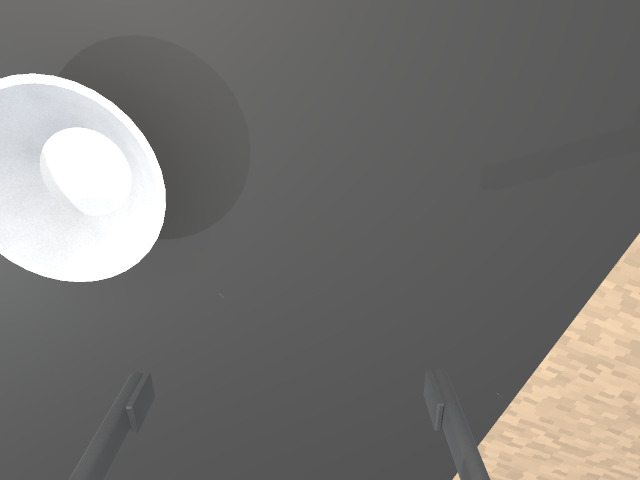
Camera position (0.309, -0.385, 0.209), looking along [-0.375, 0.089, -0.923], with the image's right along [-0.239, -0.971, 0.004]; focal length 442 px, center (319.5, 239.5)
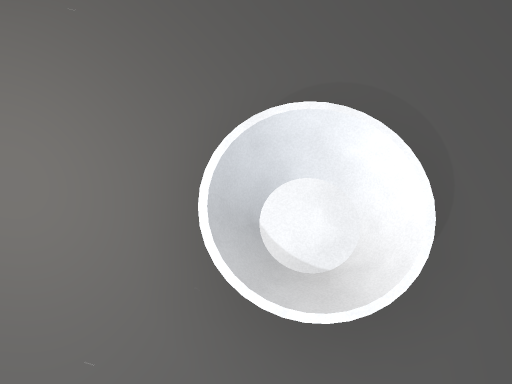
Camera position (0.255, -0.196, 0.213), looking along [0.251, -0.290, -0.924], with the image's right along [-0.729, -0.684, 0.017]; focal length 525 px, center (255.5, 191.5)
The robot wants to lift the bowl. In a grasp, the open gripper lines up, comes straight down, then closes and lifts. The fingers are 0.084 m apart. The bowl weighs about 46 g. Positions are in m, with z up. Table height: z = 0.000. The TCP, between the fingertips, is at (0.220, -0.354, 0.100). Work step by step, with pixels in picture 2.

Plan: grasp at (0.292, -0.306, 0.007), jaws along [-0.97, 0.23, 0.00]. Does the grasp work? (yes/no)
Open fingertips: (301, 82) and (418, 225)
Their height above the table: 0.007 m
Way in: a finger hits the bowl at (433, 209).
Answer: no
